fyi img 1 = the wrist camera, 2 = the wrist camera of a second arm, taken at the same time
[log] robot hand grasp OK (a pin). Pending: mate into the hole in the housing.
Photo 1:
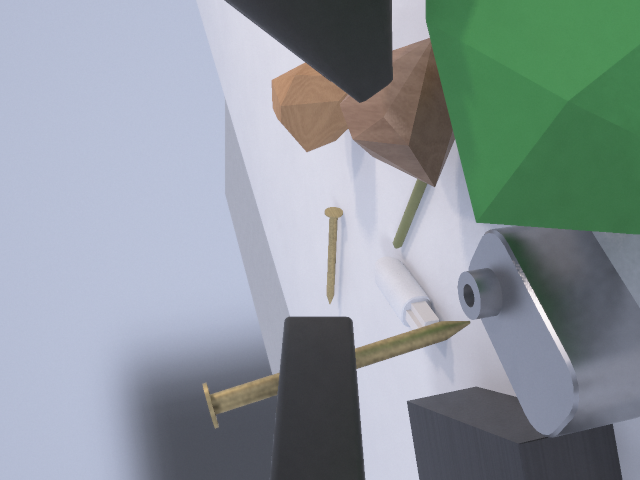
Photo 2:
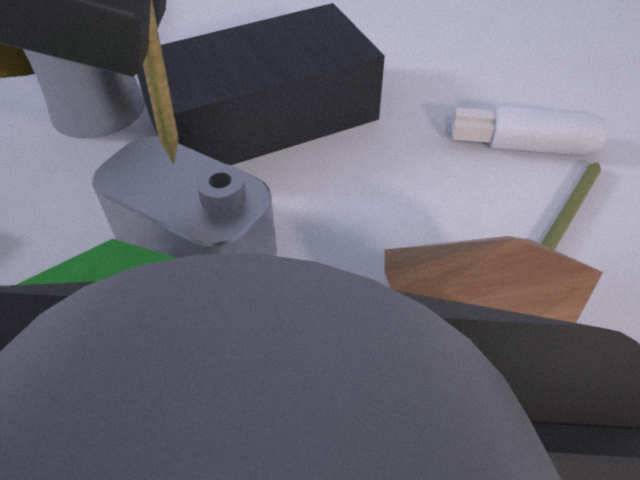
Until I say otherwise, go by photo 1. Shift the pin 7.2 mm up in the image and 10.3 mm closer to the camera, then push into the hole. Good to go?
Not yet. That move goes the wrong way. Swing the pin's tail end 7.1 degrees up in the image and 4.5 degrees closer to the camera, pivoting on its tip. Move the pin 7.2 mm up in the image and 10.3 mm farther from the camera. Then guide it straight in.
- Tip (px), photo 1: (469, 322)
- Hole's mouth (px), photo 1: (468, 295)
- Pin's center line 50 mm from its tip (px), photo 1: (291, 379)
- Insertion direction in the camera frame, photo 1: [0.96, -0.14, 0.25]
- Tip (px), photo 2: (173, 162)
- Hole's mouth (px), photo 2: (220, 180)
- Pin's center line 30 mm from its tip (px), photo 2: (153, 62)
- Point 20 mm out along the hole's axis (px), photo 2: (209, 125)
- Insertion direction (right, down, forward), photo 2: [0.02, 0.65, 0.76]
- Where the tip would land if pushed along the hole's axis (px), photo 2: (177, 178)
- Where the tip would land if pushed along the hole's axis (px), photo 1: (490, 318)

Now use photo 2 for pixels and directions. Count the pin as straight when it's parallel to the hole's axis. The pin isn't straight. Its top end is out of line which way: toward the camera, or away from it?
away

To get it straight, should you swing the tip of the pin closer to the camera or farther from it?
farther
